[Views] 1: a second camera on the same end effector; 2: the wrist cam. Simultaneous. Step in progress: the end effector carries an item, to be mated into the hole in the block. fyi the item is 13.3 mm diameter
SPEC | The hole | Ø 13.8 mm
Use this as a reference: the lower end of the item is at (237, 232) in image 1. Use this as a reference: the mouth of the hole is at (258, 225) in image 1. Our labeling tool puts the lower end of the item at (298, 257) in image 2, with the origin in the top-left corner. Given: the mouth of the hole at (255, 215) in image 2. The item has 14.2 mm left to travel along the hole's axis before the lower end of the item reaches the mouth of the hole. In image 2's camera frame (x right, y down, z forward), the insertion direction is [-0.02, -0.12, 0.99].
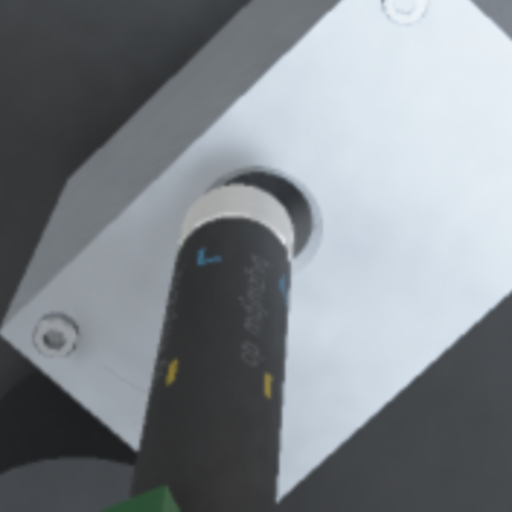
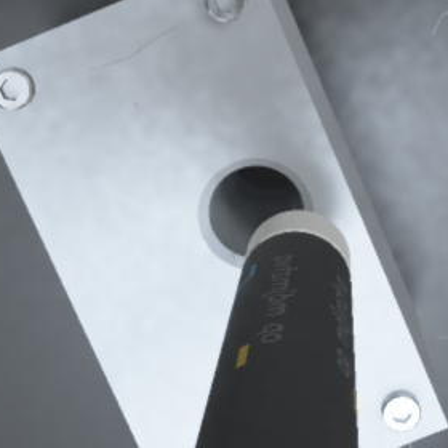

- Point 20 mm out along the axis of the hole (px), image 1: (243, 305)
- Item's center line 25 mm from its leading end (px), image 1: (223, 345)
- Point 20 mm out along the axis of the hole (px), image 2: (245, 261)
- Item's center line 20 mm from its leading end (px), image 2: (291, 325)
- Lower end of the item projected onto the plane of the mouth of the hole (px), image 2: (300, 225)
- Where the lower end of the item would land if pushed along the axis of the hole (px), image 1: (249, 179)

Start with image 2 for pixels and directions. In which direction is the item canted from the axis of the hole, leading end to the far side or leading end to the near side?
Near side

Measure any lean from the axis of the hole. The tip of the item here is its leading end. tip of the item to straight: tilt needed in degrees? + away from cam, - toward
+2°

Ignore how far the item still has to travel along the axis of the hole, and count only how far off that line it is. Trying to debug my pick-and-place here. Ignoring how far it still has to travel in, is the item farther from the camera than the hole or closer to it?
Farther

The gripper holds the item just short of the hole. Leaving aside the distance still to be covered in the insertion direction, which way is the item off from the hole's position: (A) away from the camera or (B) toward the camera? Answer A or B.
A

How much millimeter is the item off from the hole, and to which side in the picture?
6.5 mm to the right

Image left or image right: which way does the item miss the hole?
Image right
